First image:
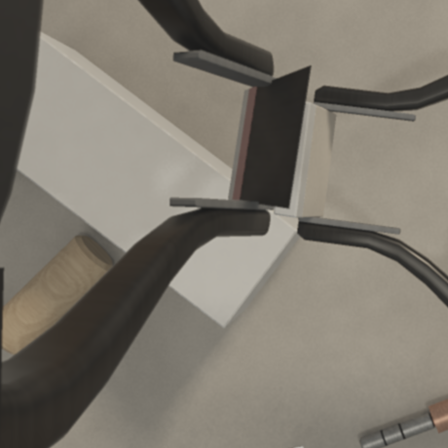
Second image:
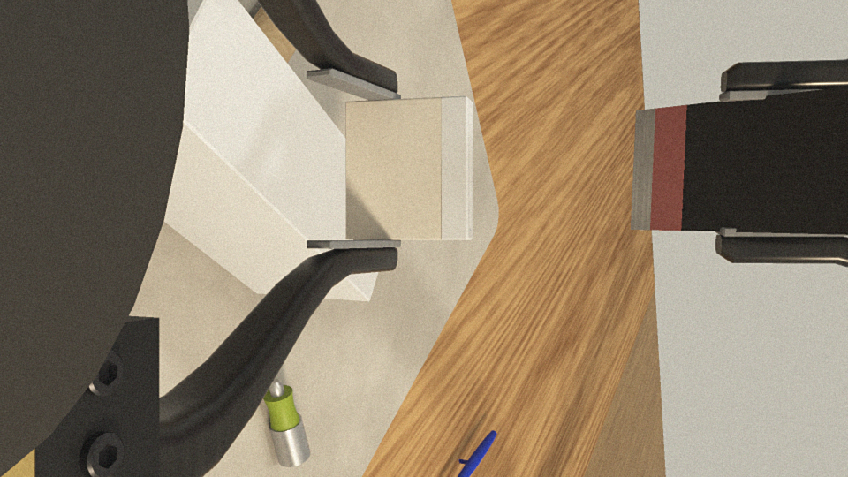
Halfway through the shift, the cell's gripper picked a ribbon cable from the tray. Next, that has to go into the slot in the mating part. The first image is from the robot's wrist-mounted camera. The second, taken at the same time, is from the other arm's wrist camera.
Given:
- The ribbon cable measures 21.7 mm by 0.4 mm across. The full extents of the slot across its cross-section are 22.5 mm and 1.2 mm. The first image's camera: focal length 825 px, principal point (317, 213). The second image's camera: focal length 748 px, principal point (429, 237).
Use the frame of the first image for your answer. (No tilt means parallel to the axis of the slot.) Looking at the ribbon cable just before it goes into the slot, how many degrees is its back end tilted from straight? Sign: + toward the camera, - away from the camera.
+34°
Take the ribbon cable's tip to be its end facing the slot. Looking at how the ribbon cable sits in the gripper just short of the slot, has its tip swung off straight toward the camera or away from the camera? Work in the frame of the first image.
Its tip has swung 34° away from the camera.
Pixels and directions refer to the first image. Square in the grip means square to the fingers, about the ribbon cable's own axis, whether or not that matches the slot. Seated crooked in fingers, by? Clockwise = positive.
+7°
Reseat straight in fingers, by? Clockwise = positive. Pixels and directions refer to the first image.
-7°
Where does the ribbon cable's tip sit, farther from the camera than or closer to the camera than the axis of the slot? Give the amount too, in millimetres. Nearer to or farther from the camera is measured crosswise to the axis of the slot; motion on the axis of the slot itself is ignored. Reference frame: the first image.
1.9 mm farther
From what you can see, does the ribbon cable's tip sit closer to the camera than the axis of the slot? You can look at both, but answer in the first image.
No
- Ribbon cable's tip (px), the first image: (237, 145)
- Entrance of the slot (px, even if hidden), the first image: (291, 158)
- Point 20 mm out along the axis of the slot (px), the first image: (262, 152)
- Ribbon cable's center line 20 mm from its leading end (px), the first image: (262, 141)
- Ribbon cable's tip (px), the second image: (633, 170)
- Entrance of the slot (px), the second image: (470, 169)
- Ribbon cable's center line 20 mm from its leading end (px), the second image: (741, 165)
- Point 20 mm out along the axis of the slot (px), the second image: (578, 166)
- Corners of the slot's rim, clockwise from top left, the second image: (469, 109), (471, 110), (471, 228), (469, 228)
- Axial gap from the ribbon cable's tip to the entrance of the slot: 29.8 mm
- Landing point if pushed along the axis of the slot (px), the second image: (472, 173)
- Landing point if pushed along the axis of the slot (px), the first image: (284, 154)
